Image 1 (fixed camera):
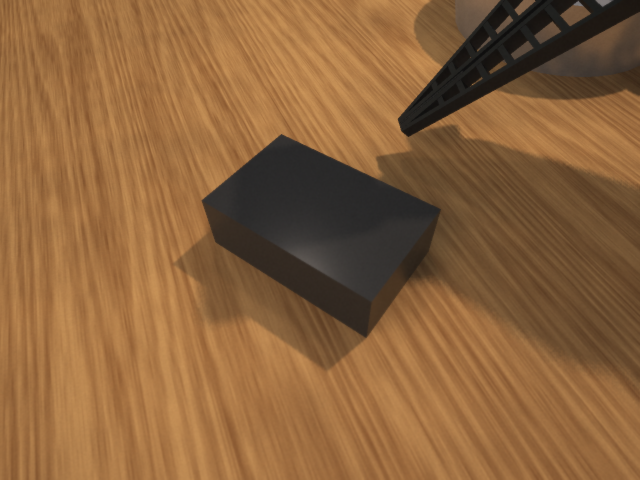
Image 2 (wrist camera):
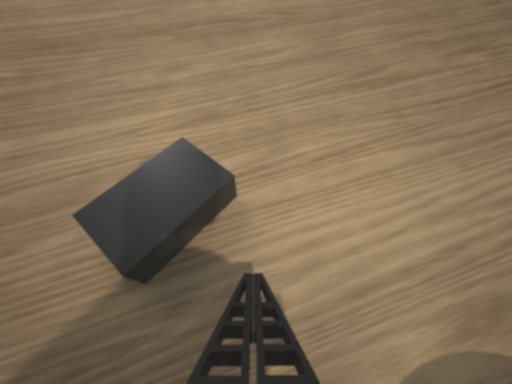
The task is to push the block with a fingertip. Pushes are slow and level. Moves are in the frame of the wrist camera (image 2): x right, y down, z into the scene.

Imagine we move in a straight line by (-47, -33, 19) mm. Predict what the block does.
It slides along with almost no turn.
